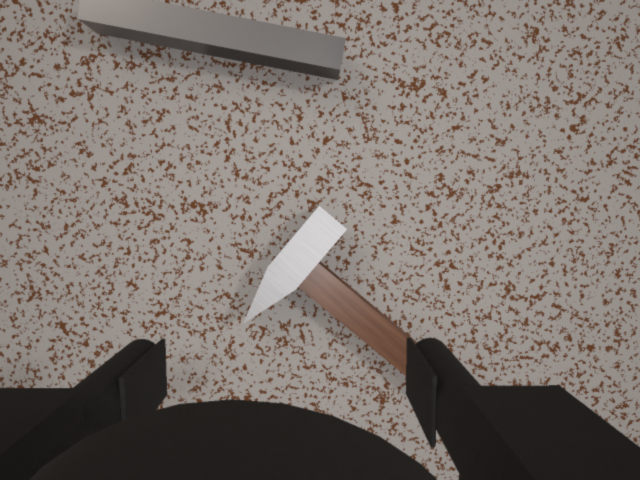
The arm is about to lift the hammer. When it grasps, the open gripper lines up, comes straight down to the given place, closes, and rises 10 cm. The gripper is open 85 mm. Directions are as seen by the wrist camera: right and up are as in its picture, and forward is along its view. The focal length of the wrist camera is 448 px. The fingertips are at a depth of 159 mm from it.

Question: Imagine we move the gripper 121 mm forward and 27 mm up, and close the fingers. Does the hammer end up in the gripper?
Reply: Yes.
